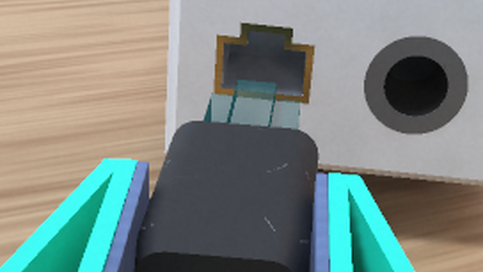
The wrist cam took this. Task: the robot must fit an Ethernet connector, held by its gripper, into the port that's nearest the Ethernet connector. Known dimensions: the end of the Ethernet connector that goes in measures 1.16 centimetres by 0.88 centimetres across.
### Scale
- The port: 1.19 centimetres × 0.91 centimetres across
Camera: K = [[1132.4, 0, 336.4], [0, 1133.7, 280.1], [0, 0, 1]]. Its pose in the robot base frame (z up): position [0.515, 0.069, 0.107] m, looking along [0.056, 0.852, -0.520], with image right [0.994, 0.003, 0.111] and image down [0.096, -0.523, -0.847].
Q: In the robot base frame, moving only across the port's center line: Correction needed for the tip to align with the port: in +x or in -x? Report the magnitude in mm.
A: 0 mm
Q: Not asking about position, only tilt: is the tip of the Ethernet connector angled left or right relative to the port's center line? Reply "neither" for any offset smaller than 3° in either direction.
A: neither
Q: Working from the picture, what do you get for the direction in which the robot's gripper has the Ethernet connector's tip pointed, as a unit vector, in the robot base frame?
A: [0.02, 1.00, 0.00]
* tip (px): (255, 120)
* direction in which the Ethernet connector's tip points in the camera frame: [0.02, -0.52, 0.85]
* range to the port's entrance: 16.8 cm
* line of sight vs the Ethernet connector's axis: 24°
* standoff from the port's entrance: 18 mm
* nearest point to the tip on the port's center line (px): (255, 120)
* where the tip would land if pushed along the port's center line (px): (263, 69)
